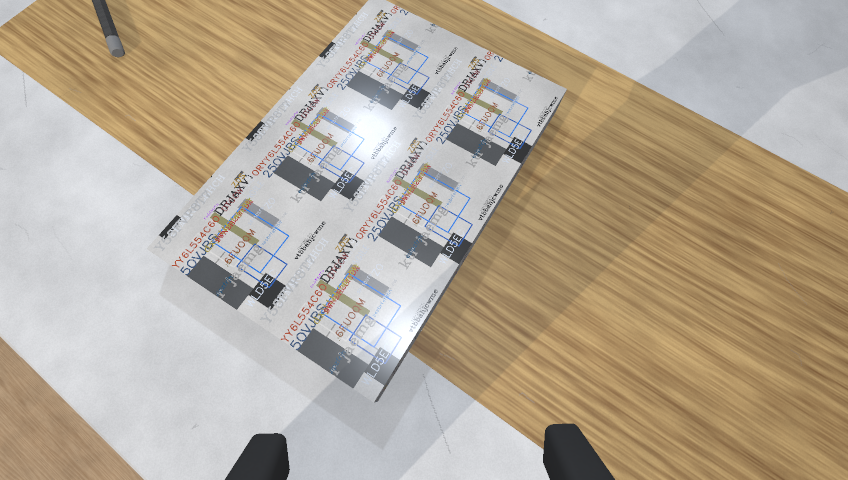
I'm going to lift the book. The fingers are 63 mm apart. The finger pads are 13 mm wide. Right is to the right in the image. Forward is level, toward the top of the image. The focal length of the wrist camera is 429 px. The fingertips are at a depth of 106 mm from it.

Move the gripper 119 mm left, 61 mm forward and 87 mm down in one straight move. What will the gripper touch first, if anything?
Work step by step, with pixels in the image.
Path of the gripper's tip: (416, 450) to (169, 288)
Height above the table: 129 mm to 42 mm
Nothing is in the way.
Answer: Nothing
